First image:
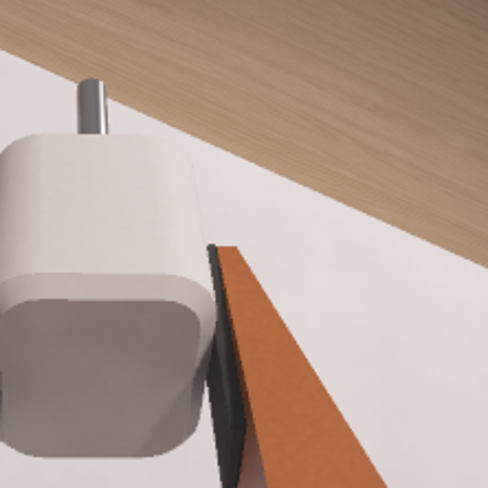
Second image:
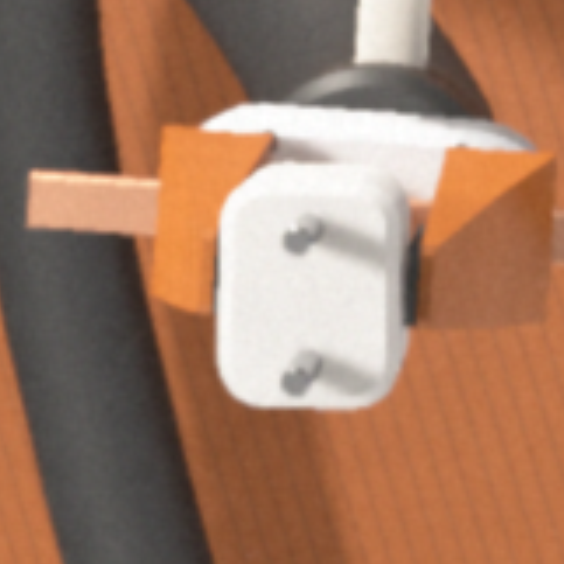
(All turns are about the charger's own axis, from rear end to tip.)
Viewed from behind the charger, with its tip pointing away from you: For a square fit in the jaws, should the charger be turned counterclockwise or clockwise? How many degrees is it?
3° counterclockwise

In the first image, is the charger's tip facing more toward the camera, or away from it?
away
